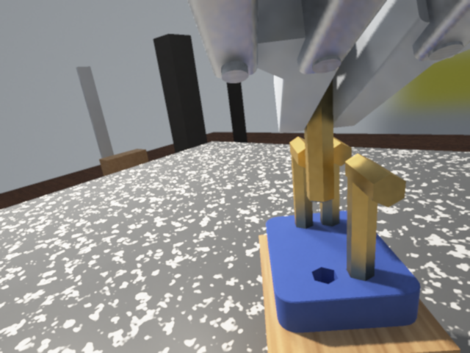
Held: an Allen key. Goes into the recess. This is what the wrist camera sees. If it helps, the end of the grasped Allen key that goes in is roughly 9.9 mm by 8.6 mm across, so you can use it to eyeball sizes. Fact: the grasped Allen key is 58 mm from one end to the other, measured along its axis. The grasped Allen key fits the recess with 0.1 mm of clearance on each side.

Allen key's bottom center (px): (320, 198)
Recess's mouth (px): (324, 275)
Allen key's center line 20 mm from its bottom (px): (318, 144)
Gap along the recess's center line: 30.8 mm
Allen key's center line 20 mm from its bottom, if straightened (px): (318, 144)
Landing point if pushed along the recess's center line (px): (322, 269)
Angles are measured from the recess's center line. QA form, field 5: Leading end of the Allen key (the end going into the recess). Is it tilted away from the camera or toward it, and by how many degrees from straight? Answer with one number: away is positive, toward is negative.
-3°
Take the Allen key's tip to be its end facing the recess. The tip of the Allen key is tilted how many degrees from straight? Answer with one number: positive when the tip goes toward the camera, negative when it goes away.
+3°
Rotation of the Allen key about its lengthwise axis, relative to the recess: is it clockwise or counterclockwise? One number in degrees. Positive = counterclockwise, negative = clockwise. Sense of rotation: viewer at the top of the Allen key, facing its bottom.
0
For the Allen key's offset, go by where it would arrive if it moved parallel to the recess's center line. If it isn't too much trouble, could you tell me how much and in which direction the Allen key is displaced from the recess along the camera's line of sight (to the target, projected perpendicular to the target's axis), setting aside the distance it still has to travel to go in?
3.4 mm away from the camera
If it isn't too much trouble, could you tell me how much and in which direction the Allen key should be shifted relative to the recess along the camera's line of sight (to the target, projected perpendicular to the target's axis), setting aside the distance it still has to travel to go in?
3.4 mm toward the camera
